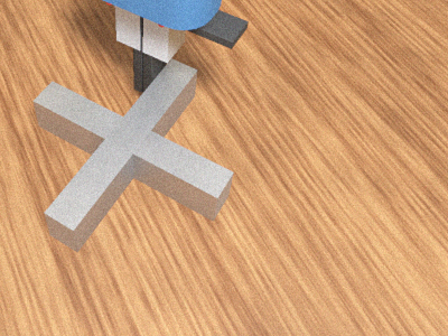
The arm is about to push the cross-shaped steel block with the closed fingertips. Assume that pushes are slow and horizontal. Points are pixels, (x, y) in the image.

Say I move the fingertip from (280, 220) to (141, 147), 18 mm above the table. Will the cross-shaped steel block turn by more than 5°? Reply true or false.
false
